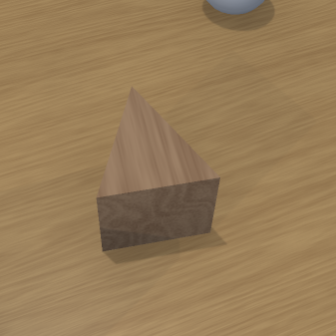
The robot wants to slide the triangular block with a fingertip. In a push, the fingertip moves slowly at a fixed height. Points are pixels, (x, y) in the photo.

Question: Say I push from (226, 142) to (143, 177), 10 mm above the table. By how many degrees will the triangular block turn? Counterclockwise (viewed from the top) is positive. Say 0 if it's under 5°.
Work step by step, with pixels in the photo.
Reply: In the photo, it goes mostly left.
The center of mass is at (148, 180). Projected to the push's height, it's at (148, 192).
The push's line passes above the center of mass.
Pushing left, above the center of mass, turns it counterclockwise.
Answer: 21
